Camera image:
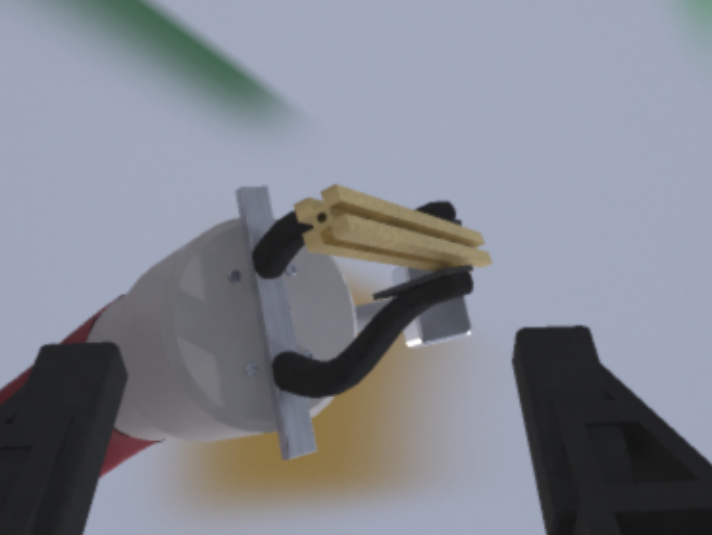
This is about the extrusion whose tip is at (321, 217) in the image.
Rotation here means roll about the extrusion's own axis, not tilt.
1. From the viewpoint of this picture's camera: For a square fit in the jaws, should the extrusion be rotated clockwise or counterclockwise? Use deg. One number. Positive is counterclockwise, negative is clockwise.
-7.7
